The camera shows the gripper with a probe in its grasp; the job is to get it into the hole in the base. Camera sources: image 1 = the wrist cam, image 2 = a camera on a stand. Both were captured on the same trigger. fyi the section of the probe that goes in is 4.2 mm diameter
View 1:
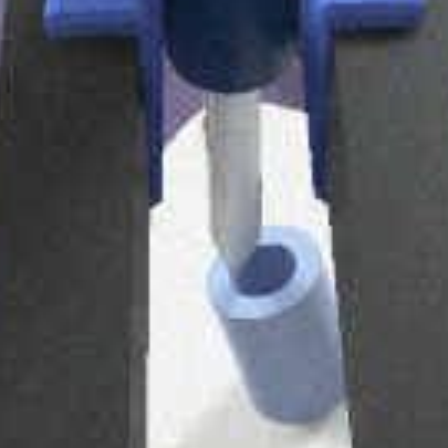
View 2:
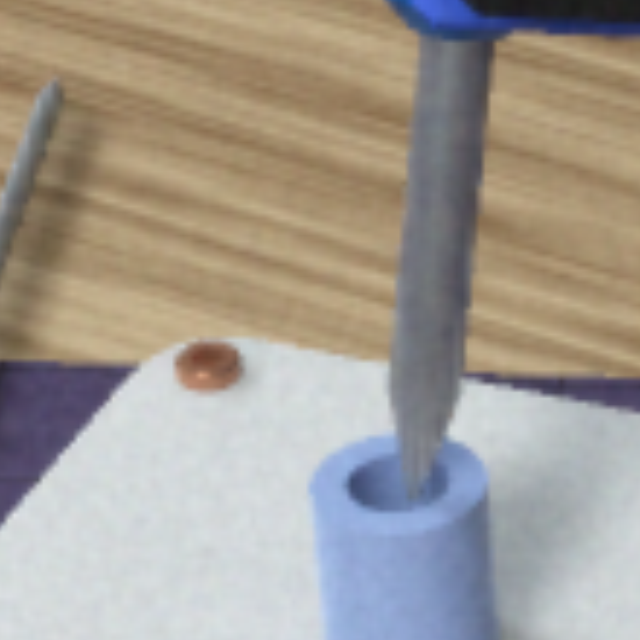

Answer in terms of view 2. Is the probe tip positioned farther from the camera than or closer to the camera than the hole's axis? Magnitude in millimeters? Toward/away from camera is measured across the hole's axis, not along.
Closer, 2.1 mm
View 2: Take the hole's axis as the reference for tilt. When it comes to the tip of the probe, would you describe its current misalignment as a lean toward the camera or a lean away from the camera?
Toward
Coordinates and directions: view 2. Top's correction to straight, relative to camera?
17° toward the camera.
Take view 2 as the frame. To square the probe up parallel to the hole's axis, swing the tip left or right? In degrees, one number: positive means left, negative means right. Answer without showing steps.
-10
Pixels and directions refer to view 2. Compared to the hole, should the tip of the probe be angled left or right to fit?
Right.
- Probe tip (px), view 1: (236, 278)
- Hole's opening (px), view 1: (263, 270)
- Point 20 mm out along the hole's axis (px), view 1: (190, 80)
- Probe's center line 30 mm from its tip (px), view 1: (231, 29)
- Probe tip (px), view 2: (413, 499)
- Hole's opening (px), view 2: (398, 482)
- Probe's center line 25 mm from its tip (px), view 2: (455, 61)
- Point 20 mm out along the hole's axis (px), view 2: (371, 177)
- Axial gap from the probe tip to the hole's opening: 0.3 mm
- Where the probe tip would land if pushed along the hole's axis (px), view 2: (414, 503)
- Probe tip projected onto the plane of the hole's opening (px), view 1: (237, 280)
